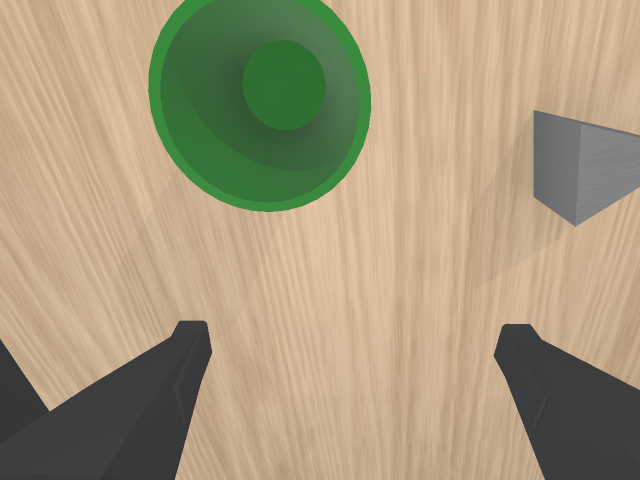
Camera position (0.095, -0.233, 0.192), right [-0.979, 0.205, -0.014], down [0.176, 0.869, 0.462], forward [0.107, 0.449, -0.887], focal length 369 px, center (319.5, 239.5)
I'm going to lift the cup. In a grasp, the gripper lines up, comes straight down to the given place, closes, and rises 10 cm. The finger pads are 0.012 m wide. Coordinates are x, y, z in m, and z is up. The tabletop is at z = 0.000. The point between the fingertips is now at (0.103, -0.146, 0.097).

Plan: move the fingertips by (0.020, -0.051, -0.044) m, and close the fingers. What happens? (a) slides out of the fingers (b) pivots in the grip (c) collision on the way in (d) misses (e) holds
e

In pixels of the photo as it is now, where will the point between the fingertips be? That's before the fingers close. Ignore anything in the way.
(272, 168)

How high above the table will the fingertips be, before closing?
0.053 m
